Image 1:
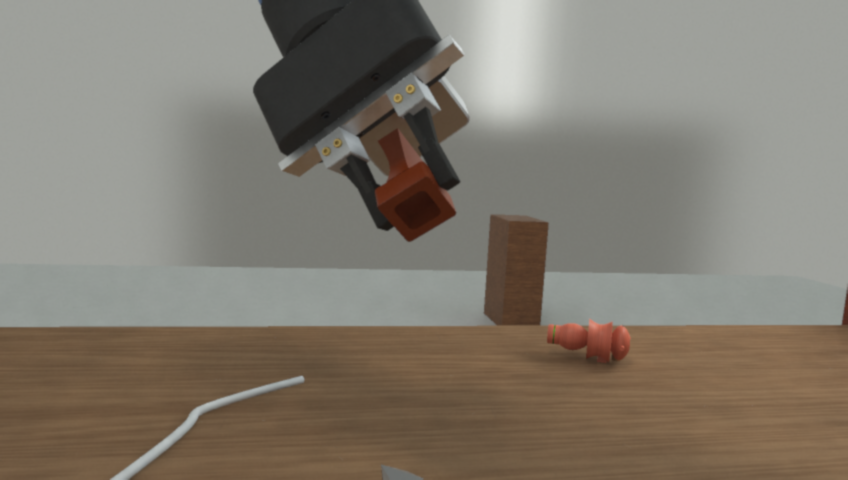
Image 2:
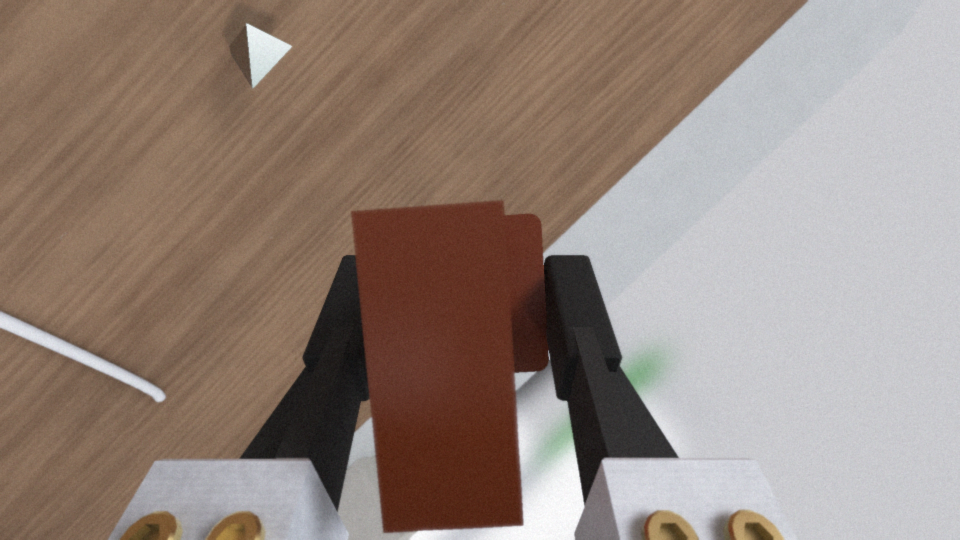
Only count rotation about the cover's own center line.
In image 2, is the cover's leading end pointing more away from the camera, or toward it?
away
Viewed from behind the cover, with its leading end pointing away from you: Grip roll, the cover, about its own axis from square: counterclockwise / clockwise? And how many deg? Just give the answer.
counterclockwise, 4°
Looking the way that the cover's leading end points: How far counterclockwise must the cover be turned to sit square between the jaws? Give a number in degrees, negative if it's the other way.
-4
